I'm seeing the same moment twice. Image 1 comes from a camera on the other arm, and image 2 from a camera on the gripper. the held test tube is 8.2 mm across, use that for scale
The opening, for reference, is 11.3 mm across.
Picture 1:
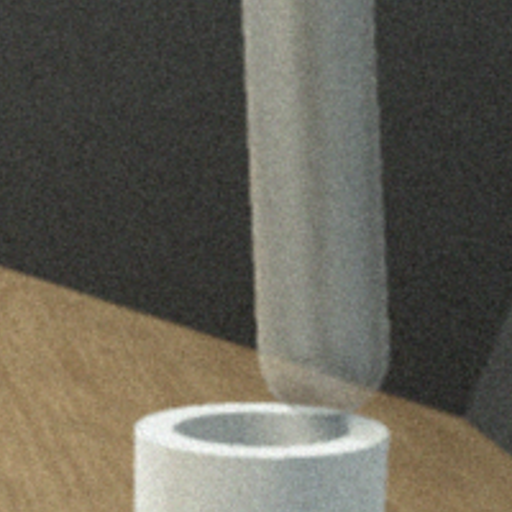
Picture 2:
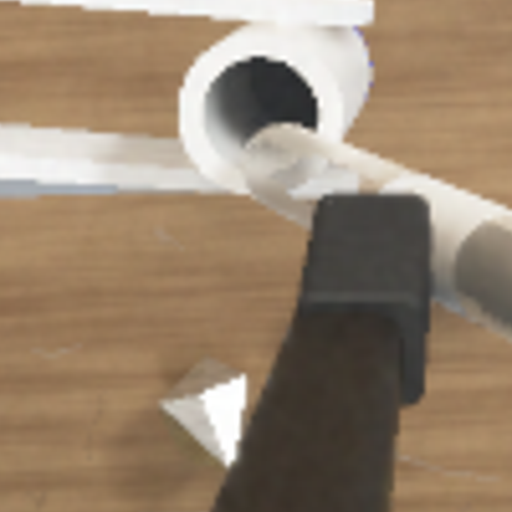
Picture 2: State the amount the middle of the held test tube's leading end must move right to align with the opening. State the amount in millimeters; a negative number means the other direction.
-1

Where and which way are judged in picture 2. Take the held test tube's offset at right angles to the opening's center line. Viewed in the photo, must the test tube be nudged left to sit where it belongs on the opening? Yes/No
Yes

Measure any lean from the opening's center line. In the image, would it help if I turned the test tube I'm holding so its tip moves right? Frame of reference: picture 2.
Yes

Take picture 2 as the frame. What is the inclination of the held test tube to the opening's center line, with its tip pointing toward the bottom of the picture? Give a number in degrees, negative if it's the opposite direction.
+1

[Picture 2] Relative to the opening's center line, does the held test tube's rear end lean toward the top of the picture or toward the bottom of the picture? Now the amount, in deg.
Up, 1°

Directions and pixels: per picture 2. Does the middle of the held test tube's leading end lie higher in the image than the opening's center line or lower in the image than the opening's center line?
Lower

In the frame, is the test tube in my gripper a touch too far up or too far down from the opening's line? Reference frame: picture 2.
down
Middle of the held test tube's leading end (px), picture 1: (326, 416)
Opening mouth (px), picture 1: (261, 428)
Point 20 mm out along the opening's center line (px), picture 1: (270, 98)
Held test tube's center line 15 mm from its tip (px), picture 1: (316, 185)
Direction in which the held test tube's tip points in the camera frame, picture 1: [0.04, 1.00, -0.03]
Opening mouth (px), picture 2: (260, 115)
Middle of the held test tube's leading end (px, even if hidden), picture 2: (274, 162)
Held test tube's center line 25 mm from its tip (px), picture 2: (345, 195)
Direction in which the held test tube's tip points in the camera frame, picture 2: [-0.34, -0.12, 0.93]
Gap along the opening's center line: 0 mm
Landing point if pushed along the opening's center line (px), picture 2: (275, 161)
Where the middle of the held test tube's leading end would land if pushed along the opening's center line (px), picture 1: (326, 422)

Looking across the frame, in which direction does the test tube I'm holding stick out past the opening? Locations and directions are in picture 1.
To the right.

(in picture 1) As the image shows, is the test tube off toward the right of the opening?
Yes
